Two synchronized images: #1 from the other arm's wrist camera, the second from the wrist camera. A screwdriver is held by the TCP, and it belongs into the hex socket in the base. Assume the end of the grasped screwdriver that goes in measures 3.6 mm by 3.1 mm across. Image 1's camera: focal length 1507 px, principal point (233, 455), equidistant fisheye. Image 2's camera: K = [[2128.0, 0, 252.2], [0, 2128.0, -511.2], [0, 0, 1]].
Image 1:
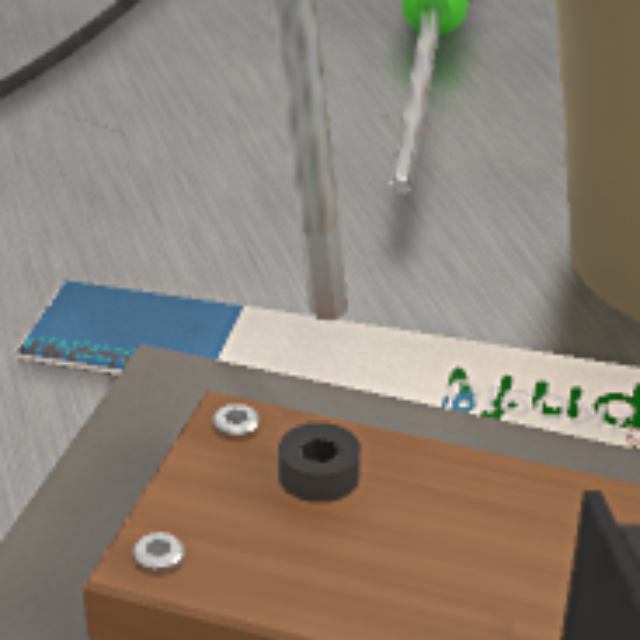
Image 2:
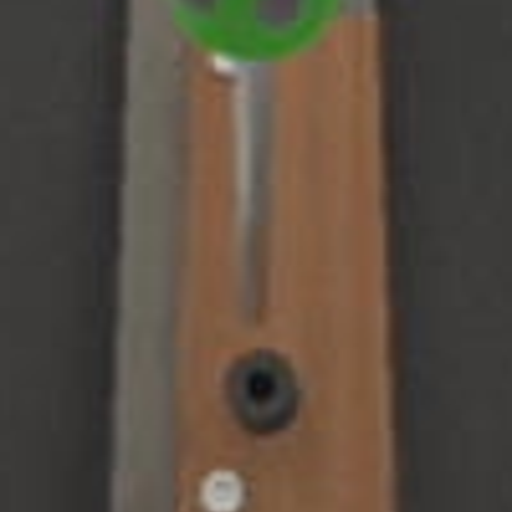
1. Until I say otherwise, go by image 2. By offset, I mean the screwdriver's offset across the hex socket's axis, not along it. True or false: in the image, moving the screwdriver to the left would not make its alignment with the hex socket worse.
True

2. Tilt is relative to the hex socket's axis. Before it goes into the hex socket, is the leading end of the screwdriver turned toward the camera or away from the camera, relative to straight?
away

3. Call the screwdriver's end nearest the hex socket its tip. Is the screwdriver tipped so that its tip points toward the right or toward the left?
Its tip points toward the left.

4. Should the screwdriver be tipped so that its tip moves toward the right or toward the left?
Its tip should move toward the right.
